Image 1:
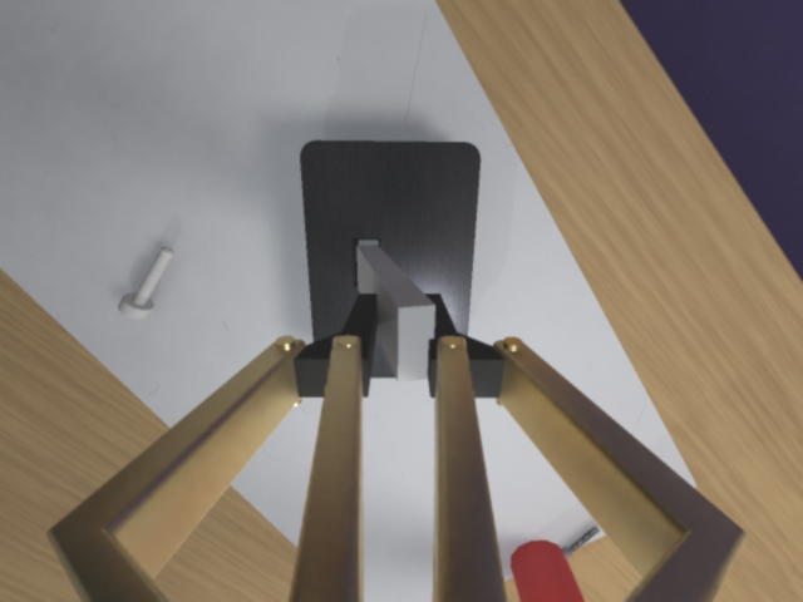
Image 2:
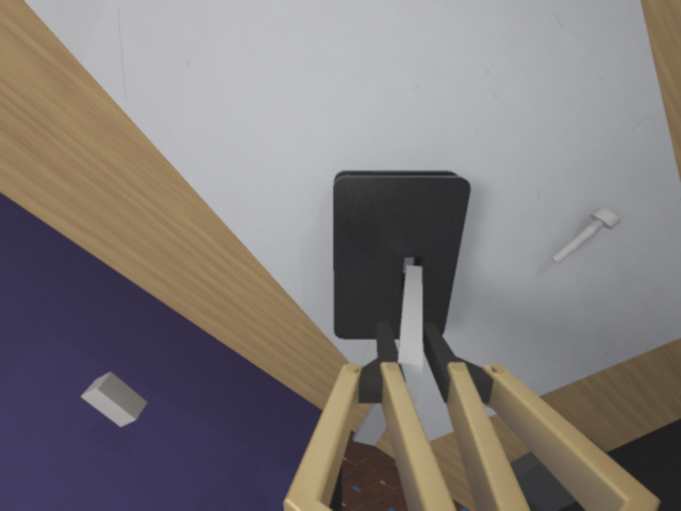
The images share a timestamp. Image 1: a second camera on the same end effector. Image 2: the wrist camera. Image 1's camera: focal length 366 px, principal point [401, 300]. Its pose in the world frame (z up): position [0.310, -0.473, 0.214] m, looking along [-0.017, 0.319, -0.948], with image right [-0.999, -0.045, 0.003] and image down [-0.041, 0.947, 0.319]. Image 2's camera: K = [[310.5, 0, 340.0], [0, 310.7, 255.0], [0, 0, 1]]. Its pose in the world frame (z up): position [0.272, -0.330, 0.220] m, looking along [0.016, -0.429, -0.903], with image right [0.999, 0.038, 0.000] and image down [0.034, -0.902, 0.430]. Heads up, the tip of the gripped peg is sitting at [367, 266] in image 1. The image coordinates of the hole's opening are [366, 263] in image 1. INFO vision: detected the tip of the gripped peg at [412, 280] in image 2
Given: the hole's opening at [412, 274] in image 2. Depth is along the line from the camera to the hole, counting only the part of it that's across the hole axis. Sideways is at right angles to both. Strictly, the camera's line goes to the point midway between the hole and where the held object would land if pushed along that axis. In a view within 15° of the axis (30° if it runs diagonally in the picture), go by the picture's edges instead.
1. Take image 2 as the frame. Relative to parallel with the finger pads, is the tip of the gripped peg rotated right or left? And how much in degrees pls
right, 13°
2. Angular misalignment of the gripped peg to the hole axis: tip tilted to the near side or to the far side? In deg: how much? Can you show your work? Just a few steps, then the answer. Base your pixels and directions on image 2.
Tip at [412, 280]
50 mm back along its center line: [410, 326]
If it were straight, that would be at [432, 328]
The difference has a component of 7.8 px to the near side
At about 1.53 px/mm, that's 7.8 / 1.53 = 5.1 mm
Its back end leans asin(5.1 / 50) = 6° that way, so its tip points to the far side
=> far side, 6°
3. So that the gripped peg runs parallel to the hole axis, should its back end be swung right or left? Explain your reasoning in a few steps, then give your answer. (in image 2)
Tip at [412, 280]
50 mm back along its center line: [410, 326]
If it were straight, that would be at [432, 328]
The difference has a component of 19.8 px left
At about 1.95 px/mm, that's 19.8 / 1.95 = 10.2 mm
Its back end leans asin(10.2 / 50) = 12° that way, so its tip points right
=> right
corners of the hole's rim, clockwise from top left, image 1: [353, 240], [378, 240], [378, 286], [355, 286]
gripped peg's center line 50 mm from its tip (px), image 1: [387, 299]
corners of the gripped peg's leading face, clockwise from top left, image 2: [406, 265], [422, 266], [418, 295], [403, 293]
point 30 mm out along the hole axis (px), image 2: [422, 298]
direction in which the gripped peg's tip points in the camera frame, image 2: [0.23, -0.41, 0.88]
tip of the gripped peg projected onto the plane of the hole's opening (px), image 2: [410, 274]
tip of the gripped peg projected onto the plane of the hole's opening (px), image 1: [368, 263]
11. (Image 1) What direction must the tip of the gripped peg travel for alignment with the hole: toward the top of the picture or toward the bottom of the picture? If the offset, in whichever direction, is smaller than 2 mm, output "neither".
neither
